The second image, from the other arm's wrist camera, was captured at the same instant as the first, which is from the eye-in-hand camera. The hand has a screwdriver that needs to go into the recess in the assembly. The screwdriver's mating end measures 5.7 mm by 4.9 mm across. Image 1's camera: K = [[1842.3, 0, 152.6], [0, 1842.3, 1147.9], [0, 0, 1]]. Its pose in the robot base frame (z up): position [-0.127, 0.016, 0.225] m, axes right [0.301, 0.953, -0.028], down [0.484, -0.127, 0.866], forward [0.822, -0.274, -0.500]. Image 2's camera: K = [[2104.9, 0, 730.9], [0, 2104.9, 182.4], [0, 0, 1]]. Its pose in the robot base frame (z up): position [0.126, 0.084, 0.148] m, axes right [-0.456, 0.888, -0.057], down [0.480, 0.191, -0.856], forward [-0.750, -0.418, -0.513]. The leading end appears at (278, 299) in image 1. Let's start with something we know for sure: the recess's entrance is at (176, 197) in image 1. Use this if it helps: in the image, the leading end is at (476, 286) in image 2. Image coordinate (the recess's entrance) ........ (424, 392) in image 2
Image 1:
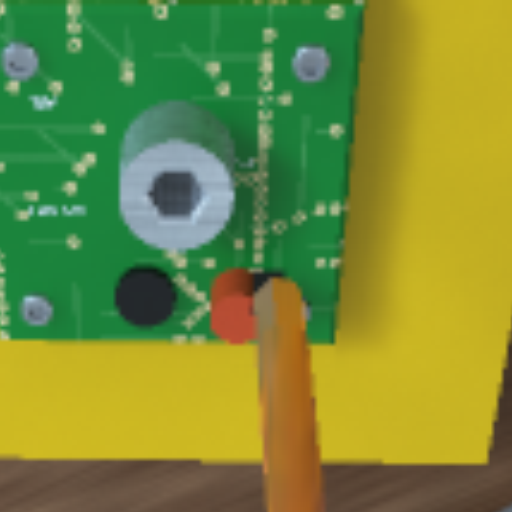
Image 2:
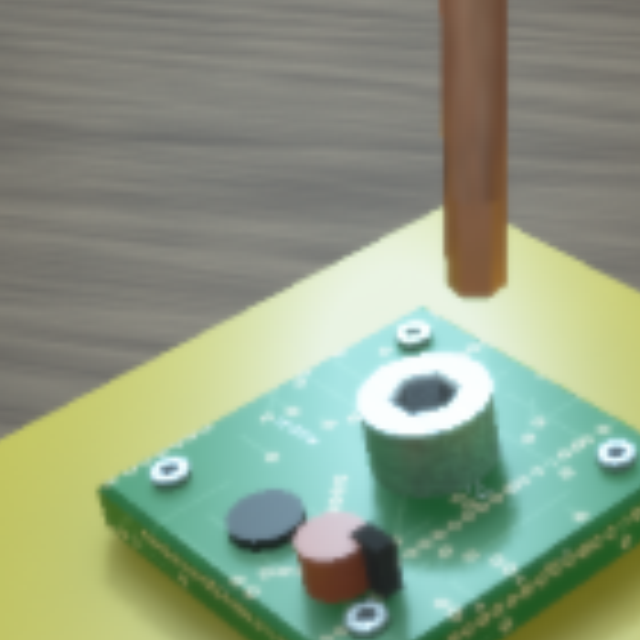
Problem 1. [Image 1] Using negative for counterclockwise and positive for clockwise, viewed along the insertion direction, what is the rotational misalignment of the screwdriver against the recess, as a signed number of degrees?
+12°
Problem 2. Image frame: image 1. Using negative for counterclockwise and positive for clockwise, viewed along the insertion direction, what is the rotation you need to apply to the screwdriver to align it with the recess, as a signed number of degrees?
-12°
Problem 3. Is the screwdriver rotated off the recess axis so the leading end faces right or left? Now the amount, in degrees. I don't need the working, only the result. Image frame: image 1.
Left, 2°
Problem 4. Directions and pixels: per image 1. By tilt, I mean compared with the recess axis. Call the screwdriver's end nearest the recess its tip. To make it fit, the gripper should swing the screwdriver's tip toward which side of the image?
Right
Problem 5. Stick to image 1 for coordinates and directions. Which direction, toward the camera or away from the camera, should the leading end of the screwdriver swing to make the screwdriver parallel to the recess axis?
Toward
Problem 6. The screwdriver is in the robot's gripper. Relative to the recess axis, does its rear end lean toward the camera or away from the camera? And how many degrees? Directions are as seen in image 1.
Toward, 7°
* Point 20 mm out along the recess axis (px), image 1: (172, 309)
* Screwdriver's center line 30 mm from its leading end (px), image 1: (291, 458)
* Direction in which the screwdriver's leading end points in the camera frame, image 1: [0.00, -0.80, 0.60]
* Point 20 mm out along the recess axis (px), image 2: (396, 221)
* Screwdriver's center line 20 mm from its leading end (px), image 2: (474, 87)
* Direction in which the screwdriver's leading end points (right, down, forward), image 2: [-0.05, 0.89, 0.46]
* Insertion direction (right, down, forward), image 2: [0.06, 0.86, 0.51]
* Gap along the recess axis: 17.7 mm
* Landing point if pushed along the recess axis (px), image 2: (498, 441)
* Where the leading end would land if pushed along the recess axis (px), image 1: (277, 201)
